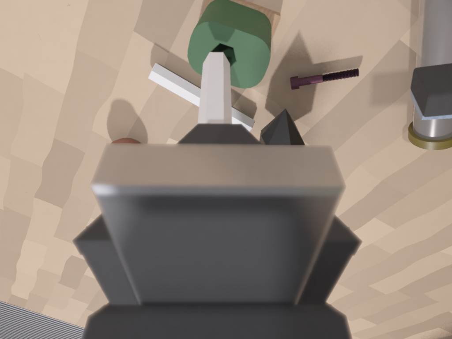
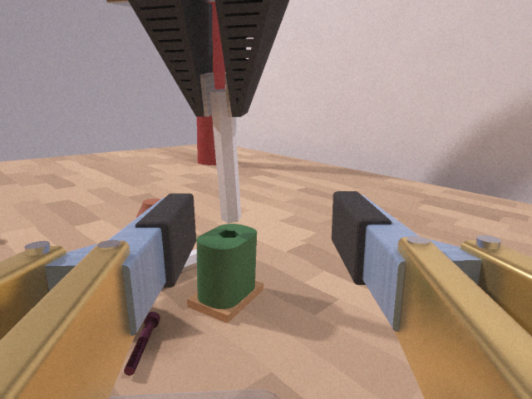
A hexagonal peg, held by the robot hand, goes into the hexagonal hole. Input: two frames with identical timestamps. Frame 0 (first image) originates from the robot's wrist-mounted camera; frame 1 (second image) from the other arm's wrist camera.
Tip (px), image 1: [216, 63]
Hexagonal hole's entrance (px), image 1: [223, 56]
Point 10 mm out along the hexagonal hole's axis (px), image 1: [220, 65]
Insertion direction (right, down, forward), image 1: [0.12, -0.67, 0.74]
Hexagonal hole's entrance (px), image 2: [229, 233]
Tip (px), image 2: [231, 218]
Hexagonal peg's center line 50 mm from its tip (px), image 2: [225, 136]
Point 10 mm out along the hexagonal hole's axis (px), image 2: [229, 218]
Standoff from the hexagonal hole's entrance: 9.0 mm
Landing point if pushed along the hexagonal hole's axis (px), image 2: [231, 232]
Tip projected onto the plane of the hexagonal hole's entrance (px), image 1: [219, 55]

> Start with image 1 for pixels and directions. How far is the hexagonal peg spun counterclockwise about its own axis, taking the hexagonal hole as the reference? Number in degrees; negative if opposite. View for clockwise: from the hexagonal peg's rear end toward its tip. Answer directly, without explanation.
15

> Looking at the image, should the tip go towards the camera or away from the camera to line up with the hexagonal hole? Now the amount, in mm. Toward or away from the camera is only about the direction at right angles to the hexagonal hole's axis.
0.0 mm

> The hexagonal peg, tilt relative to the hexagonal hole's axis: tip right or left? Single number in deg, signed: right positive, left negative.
-8

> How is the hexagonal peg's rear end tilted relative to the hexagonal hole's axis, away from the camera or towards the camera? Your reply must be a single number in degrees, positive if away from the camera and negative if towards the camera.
0

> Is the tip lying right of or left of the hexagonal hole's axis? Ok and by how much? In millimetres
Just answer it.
Left, 2.1 mm

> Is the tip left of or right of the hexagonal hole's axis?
Left

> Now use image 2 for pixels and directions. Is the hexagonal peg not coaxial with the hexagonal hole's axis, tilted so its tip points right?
Yes

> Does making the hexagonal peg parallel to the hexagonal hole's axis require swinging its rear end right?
Yes
